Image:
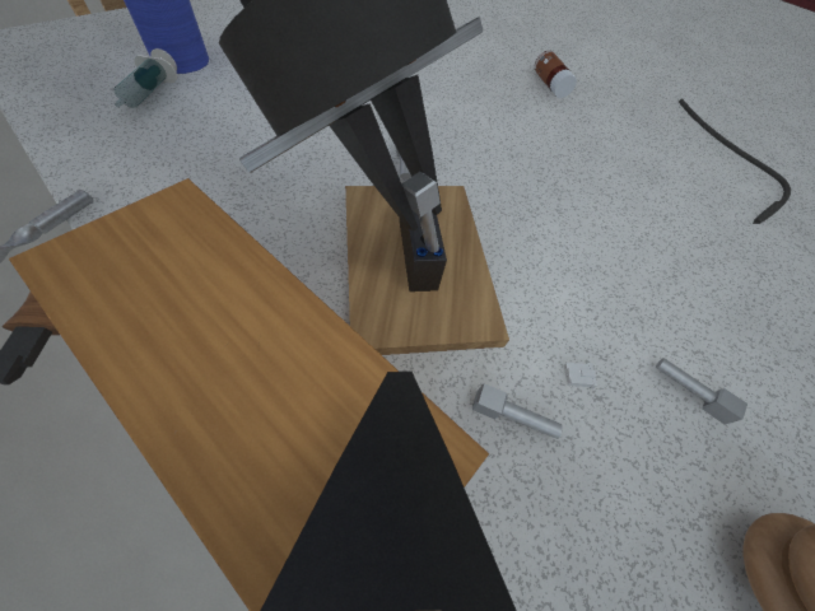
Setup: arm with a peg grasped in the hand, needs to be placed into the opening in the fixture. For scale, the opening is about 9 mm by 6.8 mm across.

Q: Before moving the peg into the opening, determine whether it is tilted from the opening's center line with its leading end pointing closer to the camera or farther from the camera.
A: farther

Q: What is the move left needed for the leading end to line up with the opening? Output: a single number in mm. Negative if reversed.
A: 4.4

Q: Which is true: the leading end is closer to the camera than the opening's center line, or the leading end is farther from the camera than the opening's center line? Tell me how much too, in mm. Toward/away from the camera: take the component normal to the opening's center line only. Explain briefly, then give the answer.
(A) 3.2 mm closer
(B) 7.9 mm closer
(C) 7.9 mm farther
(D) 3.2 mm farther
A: Leading end at (432, 247), opening at (426, 238)
Gap along the axis ≈ 2.5 mm
Pushed straight in, it lands at (431, 250)
Its miss has a component of 10.0 px closer to the camera
Scale that way ≈ 1.26 px/mm
Offset = 10.0 / 1.26 = 7.9 mm
Final answer: B

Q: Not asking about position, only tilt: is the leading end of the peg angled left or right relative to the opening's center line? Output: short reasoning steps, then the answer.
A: Leading end at (432, 247)
30 mm back along its center line: (423, 209)
If it were straight, that would be at (441, 207)
The difference has a component of 16.8 px left
At about 1.98 px/mm, that's 16.8 / 1.98 = 8.5 mm
Its upper end leans asin(8.5 / 30) = 16° that way, so its leading end points right
Final answer: right

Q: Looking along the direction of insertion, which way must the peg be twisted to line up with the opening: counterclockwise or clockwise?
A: clockwise

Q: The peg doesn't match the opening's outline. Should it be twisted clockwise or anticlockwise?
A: clockwise

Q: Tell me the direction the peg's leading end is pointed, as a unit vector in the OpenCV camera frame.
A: [0.20, 0.50, 0.84]

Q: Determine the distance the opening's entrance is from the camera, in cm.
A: 21.5 cm
